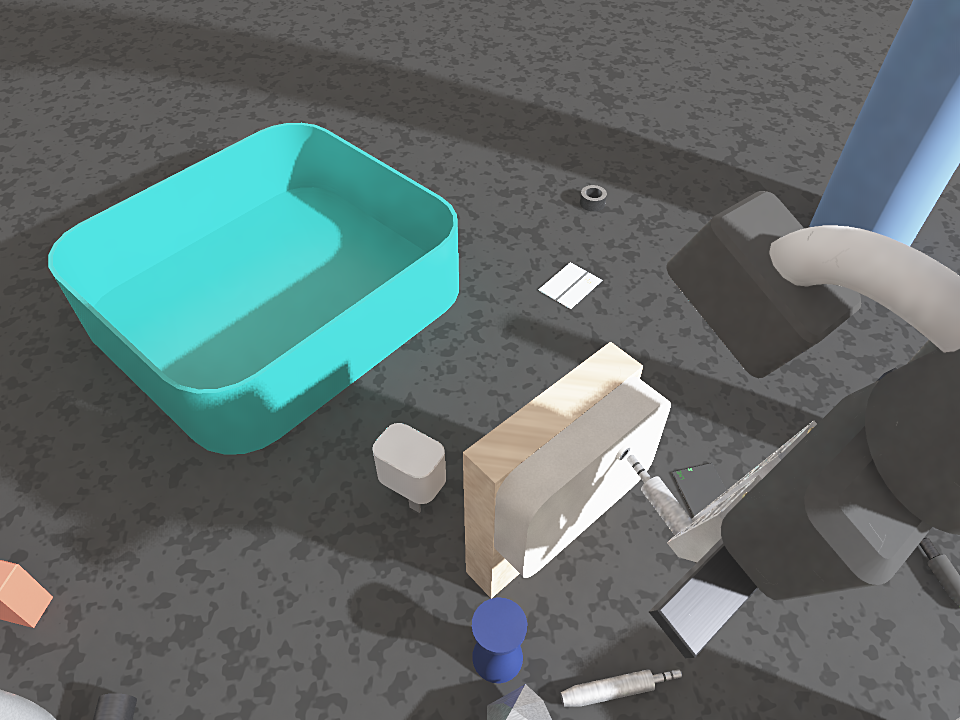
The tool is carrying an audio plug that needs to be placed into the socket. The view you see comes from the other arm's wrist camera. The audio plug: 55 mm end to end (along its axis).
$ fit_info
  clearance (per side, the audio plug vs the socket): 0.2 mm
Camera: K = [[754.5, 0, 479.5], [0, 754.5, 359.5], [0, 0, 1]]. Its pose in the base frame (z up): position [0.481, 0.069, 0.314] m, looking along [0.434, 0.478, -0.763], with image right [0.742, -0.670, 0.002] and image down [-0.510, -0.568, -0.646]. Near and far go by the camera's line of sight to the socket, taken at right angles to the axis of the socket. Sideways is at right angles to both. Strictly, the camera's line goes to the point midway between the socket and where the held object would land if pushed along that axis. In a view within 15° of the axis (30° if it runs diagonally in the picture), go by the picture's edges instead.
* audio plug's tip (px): (629, 456)
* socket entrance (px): (624, 453)
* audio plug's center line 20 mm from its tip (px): (659, 495)
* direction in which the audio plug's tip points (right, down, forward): [-0.46, -0.69, 0.56]
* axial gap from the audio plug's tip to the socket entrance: 2.5 mm
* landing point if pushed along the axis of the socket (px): (625, 452)

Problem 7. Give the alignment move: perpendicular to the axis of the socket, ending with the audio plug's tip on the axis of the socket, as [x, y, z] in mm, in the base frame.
[0.0, 0.0, -0.7]

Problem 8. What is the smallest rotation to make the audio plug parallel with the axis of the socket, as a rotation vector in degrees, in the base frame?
[-1, 0, 15]

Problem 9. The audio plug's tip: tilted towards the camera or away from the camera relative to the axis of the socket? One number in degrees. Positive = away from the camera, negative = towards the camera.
7

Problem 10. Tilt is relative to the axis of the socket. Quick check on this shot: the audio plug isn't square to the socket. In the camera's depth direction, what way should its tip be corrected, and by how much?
Toward the camera, 7°

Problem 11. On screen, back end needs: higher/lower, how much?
Higher, 13°

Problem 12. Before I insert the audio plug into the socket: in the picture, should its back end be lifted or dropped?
Lifted

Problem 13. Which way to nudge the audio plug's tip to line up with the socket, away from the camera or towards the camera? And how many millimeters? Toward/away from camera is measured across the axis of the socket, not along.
0.6 mm away
